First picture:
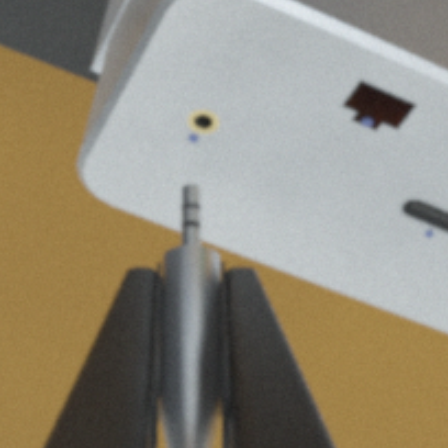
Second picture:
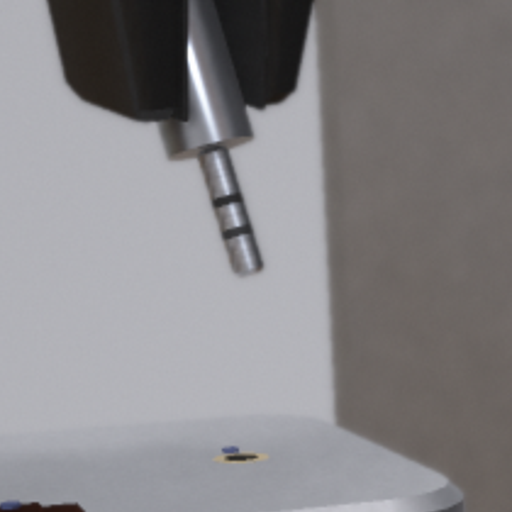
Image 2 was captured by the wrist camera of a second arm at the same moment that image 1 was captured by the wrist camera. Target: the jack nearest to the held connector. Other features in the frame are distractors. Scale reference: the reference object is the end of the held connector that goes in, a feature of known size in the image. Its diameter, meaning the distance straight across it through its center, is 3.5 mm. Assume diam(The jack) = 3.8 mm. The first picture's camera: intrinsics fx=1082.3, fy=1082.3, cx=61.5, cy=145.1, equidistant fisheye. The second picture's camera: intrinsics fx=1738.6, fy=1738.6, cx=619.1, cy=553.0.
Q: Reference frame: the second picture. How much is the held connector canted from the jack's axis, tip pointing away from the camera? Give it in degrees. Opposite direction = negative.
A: -7
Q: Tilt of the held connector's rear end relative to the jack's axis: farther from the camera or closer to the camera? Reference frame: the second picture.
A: farther
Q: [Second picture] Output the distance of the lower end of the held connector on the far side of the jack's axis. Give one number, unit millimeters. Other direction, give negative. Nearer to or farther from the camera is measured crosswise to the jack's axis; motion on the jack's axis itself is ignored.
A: -2.4
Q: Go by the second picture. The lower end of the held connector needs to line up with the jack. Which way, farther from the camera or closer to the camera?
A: farther
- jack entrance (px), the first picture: (203, 121)
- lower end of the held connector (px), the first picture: (190, 186)
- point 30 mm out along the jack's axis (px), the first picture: (186, 238)
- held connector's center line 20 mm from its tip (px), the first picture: (191, 290)
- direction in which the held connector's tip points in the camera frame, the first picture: [0.06, -0.84, 0.53]
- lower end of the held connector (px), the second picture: (250, 274)
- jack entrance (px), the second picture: (241, 458)
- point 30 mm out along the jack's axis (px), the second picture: (224, 188)
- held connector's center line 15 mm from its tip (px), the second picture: (208, 139)
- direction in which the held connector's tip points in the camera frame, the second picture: [0.27, 0.95, 0.16]
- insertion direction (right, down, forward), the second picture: [0.01, 0.97, 0.23]
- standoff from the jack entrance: 20.7 mm
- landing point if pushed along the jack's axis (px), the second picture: (261, 460)
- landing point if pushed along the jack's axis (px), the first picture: (202, 108)
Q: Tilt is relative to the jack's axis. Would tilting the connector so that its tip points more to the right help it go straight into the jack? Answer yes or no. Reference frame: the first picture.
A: yes
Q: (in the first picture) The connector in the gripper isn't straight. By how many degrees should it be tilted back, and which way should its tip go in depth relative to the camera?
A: 14°, tip away from the camera
